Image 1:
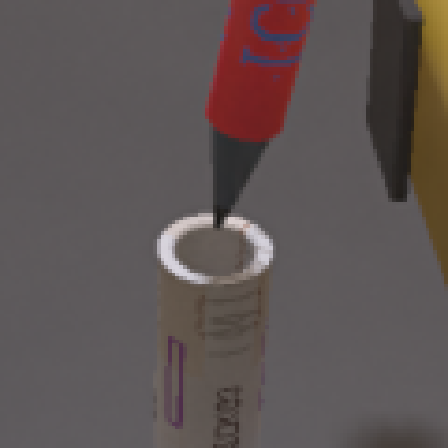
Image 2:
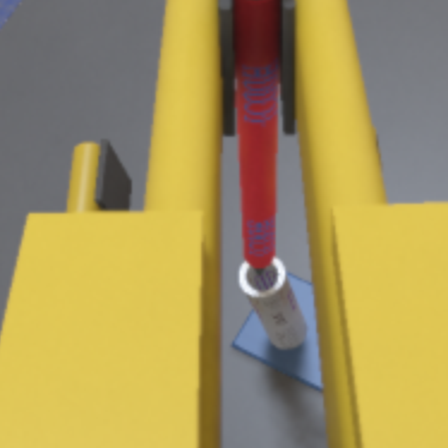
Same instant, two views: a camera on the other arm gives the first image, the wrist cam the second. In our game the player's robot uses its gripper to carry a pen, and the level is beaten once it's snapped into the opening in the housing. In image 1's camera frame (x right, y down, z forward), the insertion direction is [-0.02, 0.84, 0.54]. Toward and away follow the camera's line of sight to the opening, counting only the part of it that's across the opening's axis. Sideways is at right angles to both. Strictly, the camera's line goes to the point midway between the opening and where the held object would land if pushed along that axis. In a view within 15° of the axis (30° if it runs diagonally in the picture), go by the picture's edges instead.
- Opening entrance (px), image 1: (215, 248)
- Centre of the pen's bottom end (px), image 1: (217, 228)
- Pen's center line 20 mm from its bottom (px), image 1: (258, 59)
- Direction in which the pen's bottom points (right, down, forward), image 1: [-0.18, 0.83, 0.52]
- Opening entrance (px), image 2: (261, 275)
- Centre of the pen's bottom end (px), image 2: (259, 274)
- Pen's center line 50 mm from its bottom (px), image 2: (258, 185)
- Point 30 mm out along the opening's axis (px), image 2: (240, 228)
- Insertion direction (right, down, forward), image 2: [0.15, 0.53, 0.84]
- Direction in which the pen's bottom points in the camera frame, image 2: [-0.02, 0.54, 0.84]
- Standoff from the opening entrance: 3 mm
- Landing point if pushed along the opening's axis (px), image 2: (261, 279)
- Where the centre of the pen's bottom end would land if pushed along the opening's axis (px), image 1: (216, 255)
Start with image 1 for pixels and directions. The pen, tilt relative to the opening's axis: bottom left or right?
Left
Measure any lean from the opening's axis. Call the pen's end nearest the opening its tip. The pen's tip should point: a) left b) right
b
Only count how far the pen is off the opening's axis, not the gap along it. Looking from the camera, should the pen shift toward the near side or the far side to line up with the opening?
Far side
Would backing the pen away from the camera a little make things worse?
No
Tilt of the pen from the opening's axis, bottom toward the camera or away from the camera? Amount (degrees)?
Toward, 1°
